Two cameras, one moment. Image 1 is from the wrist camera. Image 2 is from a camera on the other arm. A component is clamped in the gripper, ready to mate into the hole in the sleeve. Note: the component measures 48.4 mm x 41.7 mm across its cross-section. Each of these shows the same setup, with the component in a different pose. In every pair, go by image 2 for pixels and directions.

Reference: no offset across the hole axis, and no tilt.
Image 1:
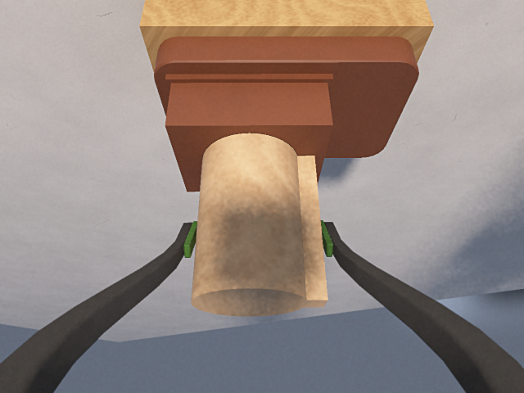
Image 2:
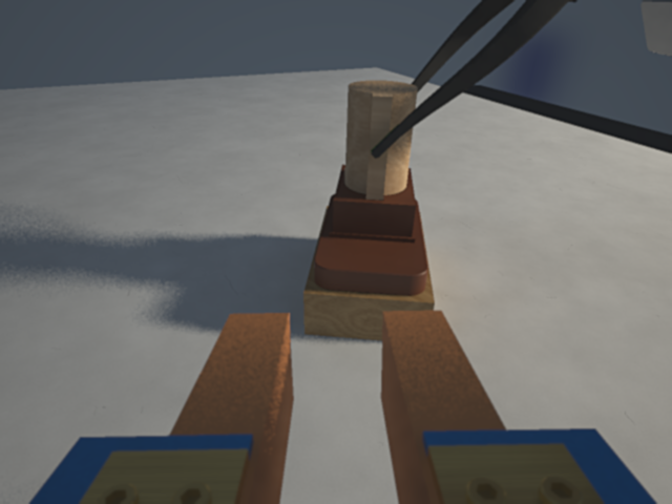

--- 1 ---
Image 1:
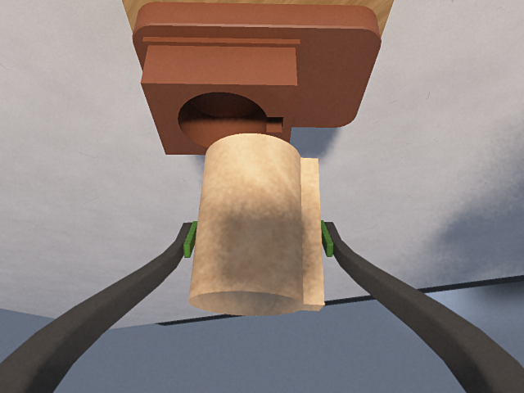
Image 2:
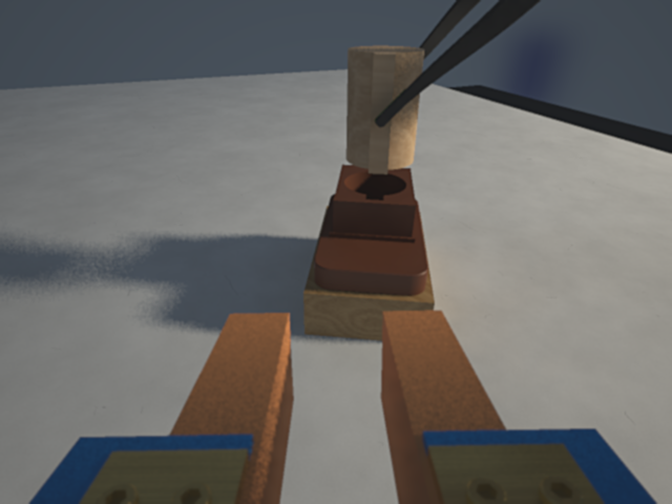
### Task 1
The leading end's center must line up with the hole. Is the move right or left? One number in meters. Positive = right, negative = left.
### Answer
-0.001
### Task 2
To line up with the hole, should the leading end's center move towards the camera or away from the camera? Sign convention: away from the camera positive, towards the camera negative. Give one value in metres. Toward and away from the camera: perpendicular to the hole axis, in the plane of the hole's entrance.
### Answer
0.014
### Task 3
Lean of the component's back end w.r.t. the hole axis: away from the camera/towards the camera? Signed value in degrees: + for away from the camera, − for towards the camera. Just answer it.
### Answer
1.6
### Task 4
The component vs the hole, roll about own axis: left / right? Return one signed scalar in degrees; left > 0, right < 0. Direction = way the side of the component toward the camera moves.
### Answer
1.5
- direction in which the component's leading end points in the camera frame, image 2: [0.00, 0.86, 0.51]

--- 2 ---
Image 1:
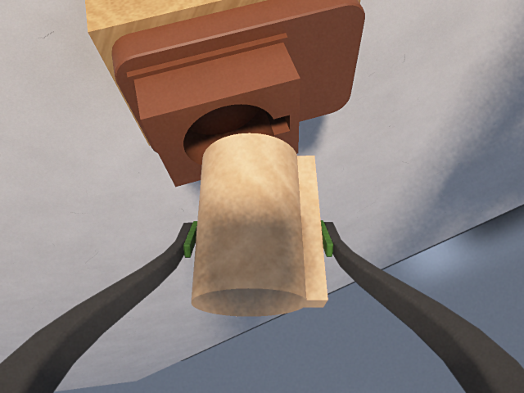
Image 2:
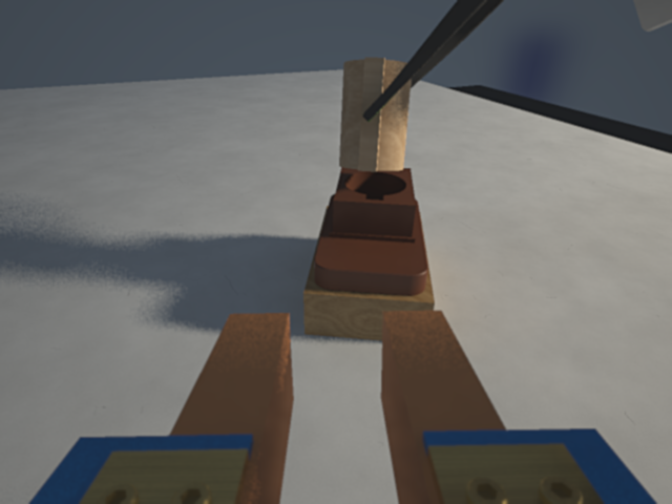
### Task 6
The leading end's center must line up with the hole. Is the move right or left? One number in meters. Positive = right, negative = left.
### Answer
0.004
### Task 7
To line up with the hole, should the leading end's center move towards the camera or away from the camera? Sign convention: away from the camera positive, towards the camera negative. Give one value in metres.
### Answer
0.005
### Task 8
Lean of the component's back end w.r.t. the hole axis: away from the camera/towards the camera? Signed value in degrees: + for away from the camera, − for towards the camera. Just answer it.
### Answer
15.3
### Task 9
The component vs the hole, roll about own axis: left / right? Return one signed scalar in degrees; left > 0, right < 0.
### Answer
4.2
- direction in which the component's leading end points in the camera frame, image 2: [-0.04, 0.95, 0.29]

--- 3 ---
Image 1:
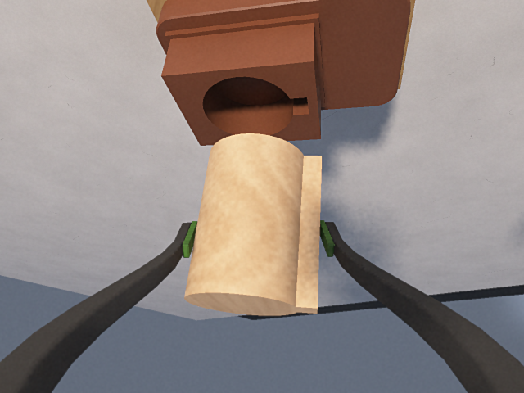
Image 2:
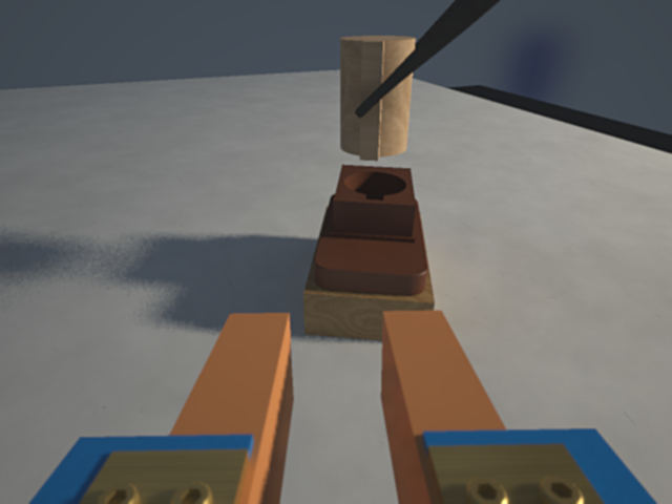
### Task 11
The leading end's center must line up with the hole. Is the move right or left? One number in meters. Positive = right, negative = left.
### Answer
0.003
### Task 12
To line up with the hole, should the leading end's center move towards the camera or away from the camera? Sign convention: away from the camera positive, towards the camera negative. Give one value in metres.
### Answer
0.006
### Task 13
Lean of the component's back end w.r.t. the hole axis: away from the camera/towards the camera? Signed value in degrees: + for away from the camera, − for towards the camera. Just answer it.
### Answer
1.5
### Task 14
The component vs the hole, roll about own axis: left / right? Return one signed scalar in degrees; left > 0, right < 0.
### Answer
4.3
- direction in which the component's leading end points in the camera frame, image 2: [0.01, 0.86, 0.51]

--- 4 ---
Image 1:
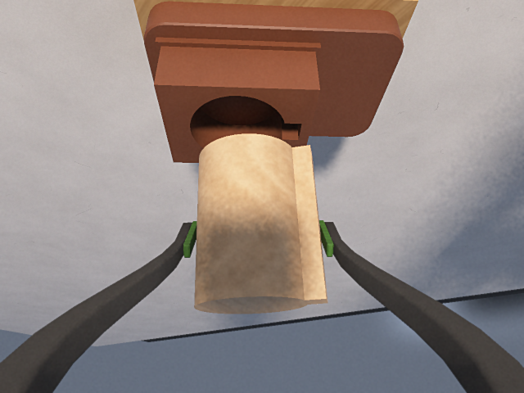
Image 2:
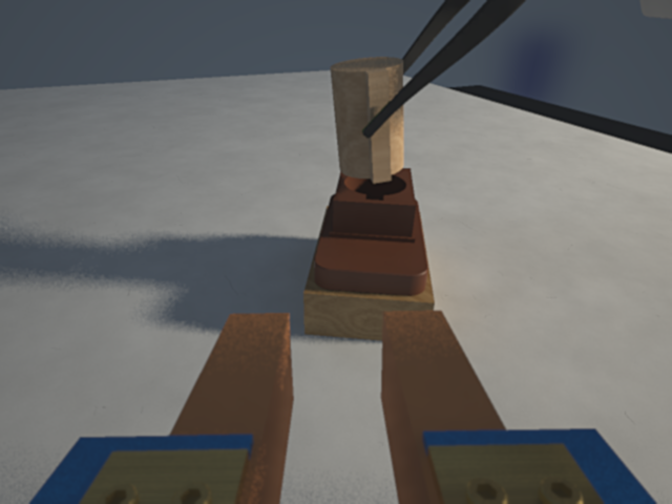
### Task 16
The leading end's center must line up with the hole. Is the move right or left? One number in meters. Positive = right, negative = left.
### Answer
0.004
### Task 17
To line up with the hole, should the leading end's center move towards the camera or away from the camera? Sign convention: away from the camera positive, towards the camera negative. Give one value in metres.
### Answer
0.005
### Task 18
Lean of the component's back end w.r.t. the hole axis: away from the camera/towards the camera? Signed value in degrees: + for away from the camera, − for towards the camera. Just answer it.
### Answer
-2.0
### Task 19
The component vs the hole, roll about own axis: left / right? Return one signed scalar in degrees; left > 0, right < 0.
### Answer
-15.2
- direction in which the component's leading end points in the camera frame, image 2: [0.09, 0.83, 0.55]
